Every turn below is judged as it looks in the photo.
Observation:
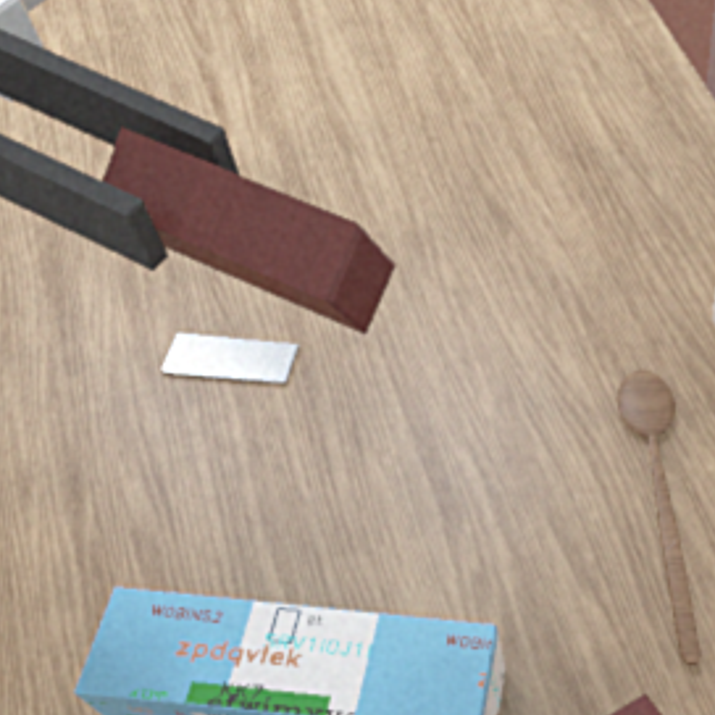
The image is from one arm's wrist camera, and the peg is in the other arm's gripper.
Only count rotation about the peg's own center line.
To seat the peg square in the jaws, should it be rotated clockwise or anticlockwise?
Clockwise

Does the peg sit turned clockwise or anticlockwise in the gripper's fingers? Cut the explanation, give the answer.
Anticlockwise
